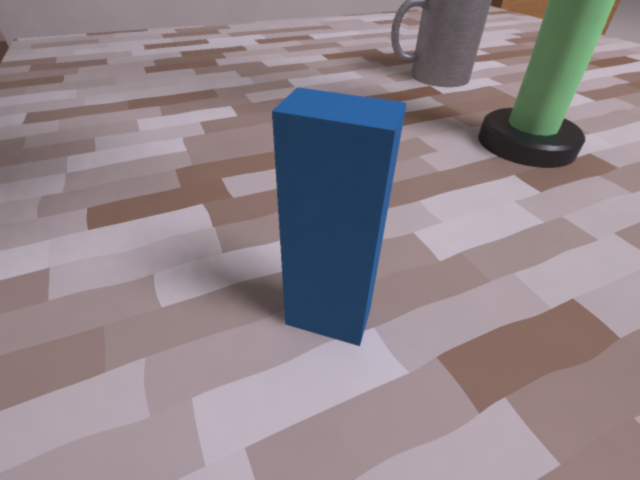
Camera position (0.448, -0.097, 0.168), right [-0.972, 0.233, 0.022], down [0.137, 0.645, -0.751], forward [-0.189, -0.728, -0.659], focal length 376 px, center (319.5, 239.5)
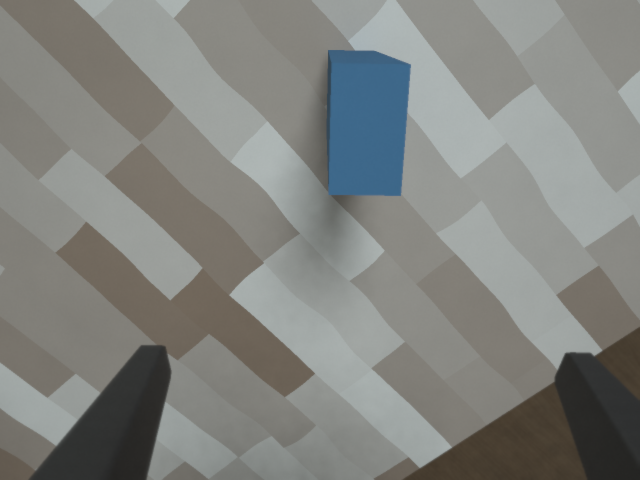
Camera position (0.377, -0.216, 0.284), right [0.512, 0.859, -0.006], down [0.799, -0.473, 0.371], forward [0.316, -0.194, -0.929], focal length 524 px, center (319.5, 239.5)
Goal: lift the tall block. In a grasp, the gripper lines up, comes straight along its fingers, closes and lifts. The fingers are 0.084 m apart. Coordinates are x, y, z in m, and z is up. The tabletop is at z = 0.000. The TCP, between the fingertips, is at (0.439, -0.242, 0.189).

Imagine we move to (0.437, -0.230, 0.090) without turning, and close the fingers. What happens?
The fingers miss it, and close on air.
